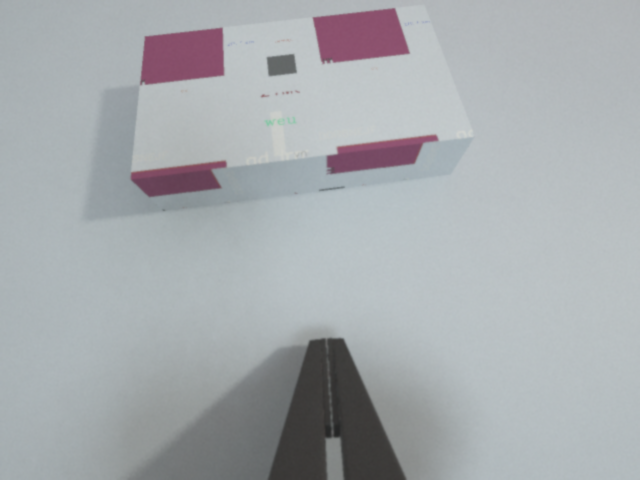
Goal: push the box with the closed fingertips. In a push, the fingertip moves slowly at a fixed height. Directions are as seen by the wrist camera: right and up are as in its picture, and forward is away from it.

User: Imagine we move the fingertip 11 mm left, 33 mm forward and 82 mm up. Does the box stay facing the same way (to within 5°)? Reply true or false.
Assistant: true
